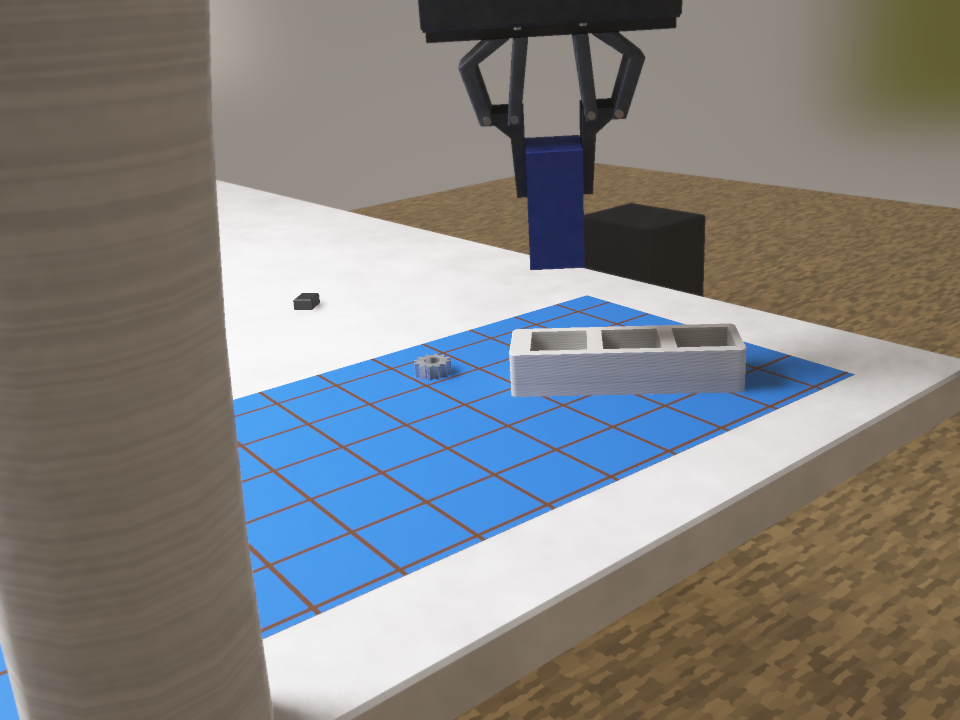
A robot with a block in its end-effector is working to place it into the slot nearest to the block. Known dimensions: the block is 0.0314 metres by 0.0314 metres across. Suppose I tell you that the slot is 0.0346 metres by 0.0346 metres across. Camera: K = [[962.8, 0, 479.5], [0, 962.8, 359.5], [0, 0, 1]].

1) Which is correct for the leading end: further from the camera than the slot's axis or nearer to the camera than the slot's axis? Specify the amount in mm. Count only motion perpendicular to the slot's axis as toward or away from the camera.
4.3 mm nearer

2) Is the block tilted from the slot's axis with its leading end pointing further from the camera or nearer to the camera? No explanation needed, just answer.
further

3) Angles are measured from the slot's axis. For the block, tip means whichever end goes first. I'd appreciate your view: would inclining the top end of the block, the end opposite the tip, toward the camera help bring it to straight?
No

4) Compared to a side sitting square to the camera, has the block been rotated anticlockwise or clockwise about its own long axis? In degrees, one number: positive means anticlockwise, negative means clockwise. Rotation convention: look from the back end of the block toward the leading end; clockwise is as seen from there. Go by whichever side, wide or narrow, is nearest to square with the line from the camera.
1.6

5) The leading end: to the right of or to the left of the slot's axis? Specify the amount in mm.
0.1 mm left

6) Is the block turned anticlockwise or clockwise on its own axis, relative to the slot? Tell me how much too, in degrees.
2.5° anticlockwise
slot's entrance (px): (559, 340)
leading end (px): (556, 259)
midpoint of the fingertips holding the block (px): (554, 189)
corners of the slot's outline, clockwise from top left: (531, 331), (586, 330), (587, 349), (529, 350)
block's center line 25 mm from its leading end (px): (555, 219)
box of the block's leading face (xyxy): [530, 248, 583, 270]
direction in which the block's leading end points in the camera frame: [0.06, 0.88, 0.46]
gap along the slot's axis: 52.9 mm
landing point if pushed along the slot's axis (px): (558, 342)
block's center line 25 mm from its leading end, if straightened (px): (555, 217)
